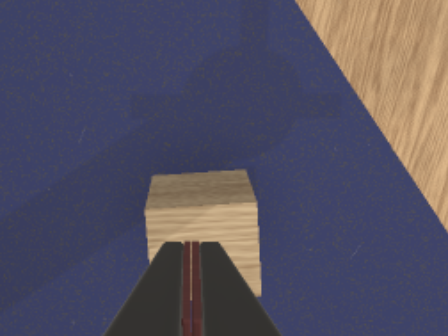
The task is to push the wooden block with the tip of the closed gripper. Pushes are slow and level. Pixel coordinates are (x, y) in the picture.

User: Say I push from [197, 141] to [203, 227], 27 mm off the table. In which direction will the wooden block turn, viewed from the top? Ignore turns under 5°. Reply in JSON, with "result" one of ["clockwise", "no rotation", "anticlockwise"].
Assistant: {"result": "no rotation"}
